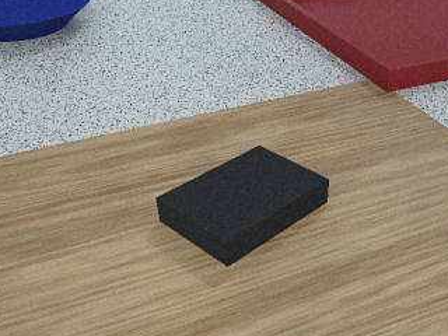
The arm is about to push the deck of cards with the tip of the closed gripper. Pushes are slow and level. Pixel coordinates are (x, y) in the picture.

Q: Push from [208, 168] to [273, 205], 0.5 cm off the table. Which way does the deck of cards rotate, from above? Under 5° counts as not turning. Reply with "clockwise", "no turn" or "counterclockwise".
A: clockwise
